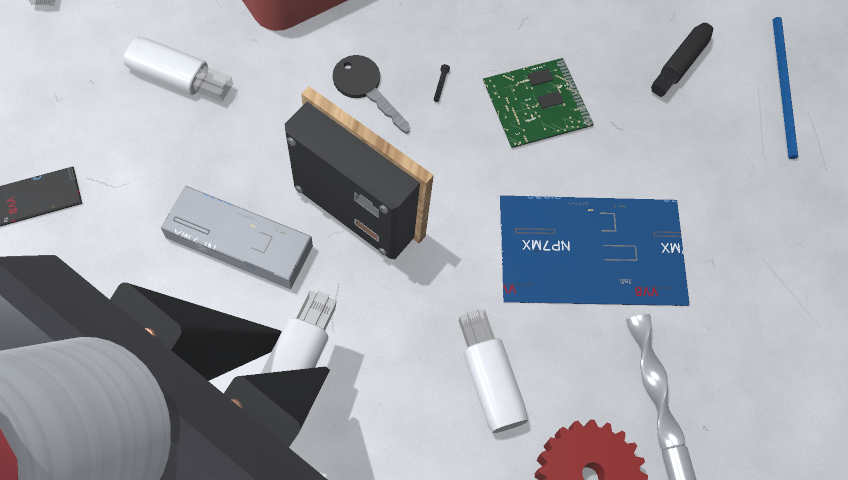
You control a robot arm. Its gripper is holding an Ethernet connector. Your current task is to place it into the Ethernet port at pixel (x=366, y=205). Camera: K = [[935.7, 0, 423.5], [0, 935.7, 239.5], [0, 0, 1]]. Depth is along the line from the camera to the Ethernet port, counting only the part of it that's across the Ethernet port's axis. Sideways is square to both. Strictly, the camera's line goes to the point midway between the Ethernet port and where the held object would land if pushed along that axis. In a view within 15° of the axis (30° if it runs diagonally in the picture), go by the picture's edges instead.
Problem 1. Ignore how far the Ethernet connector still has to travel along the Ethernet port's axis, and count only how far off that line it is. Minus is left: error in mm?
12.6 mm

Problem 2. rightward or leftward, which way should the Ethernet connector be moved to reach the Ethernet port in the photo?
leftward

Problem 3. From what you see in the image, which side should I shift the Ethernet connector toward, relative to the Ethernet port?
The left

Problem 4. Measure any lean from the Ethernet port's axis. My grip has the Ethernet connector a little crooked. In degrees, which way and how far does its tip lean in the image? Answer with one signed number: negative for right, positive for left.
14°

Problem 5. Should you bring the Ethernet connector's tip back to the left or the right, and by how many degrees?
The right, 14°

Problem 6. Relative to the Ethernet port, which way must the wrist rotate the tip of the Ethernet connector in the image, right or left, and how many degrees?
Right, 14 degrees

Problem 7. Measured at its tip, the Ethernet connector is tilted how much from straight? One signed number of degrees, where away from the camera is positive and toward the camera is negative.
+15°
